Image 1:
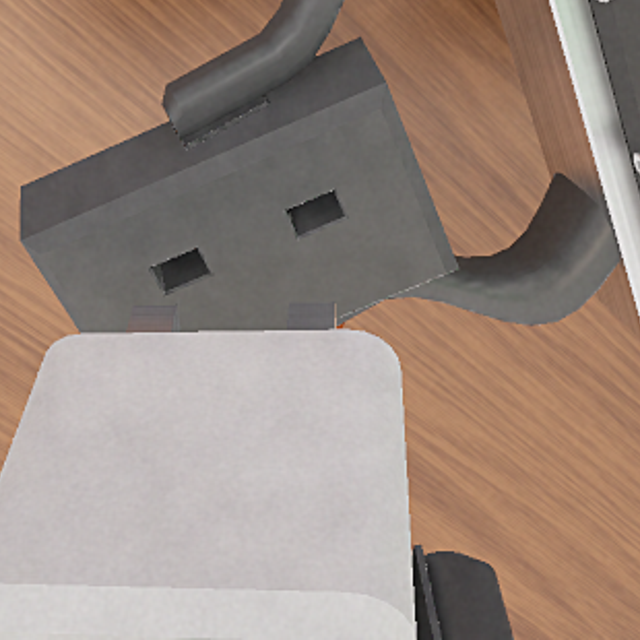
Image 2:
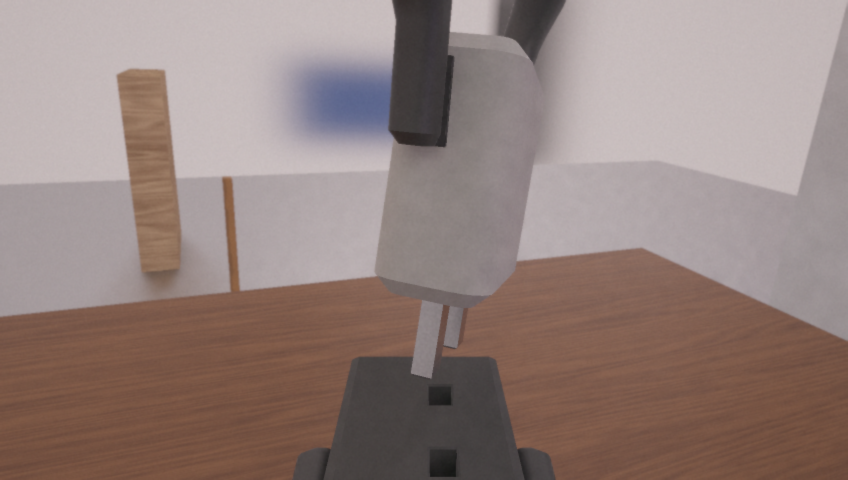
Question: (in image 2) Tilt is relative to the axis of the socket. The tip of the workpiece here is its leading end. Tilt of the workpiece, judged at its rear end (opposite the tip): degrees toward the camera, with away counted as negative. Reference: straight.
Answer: -12°
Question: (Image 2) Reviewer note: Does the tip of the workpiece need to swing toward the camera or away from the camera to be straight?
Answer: The tip needs to swing 12° away from the camera.
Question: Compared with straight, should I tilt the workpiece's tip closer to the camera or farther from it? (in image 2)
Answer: Farther from the camera.
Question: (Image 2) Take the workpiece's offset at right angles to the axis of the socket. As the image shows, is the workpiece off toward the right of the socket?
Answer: No
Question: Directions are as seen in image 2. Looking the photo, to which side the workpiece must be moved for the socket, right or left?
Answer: Right
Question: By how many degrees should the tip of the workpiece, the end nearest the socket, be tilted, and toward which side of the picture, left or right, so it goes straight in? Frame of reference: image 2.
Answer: 8° to the right
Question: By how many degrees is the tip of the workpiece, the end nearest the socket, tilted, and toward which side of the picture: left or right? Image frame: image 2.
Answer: 8° to the left
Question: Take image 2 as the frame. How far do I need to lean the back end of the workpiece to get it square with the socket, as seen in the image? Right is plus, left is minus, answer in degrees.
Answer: -8°
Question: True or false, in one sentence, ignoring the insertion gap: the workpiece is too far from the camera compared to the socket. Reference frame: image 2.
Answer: True, it is too far from the camera.
